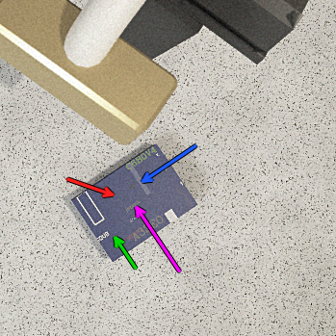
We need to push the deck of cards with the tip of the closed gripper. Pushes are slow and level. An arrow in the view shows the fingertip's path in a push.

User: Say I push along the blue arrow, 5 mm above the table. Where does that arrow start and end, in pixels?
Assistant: From (195, 146) to (143, 181)

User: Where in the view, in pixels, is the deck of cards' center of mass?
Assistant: (133, 202)

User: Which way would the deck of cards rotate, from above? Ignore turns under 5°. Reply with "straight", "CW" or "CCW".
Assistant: CCW
